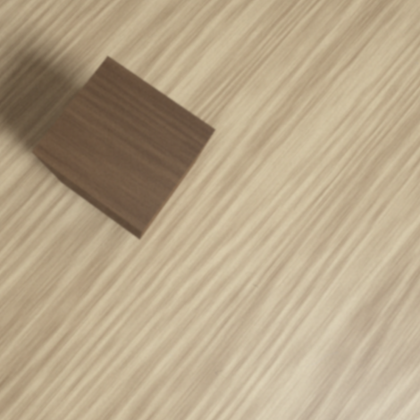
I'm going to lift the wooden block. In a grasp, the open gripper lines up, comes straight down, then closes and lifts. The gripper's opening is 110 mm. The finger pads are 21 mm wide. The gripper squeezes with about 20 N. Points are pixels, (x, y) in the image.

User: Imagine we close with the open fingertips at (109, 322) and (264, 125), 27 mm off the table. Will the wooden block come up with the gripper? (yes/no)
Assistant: no
